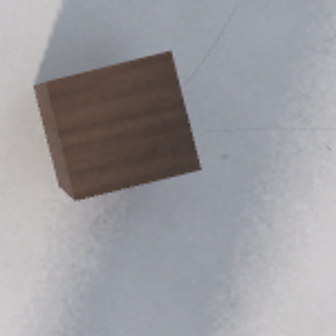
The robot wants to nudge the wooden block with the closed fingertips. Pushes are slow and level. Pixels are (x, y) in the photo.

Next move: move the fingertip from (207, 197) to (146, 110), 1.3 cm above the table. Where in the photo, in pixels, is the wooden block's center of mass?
(110, 124)

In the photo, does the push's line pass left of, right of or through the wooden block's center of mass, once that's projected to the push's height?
Right of it

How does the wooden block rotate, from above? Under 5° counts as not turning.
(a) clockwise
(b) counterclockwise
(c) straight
b
